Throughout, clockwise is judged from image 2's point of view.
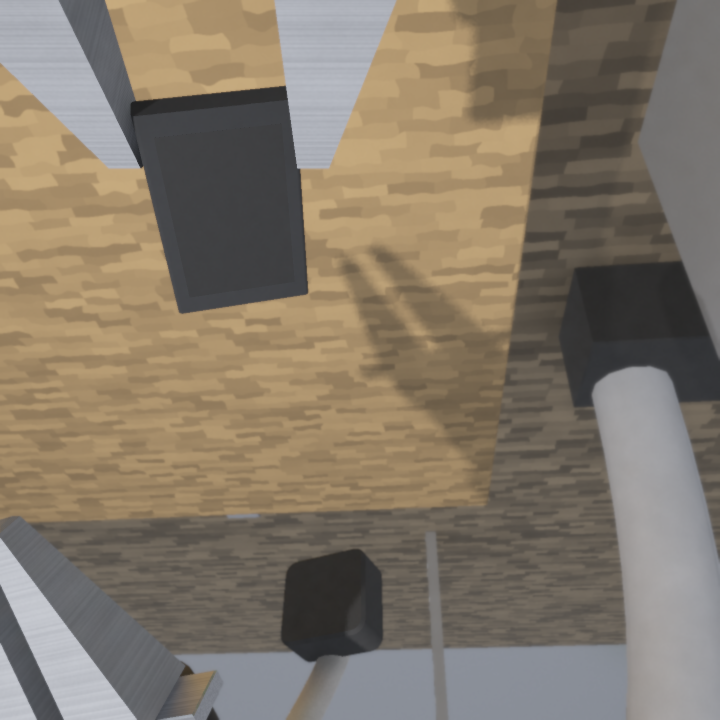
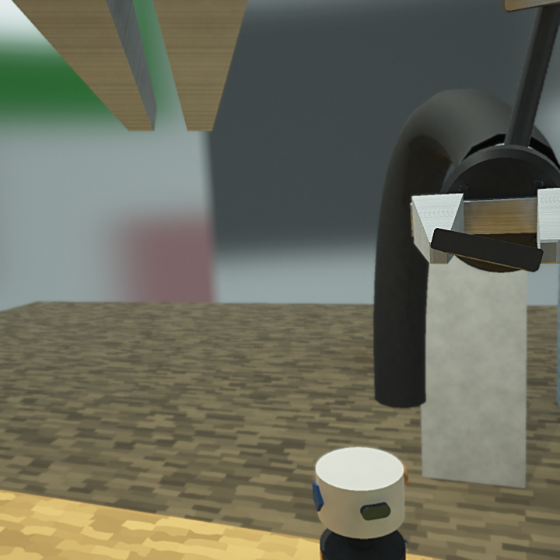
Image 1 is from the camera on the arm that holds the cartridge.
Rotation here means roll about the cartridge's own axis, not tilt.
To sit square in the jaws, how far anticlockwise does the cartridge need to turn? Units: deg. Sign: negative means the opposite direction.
14
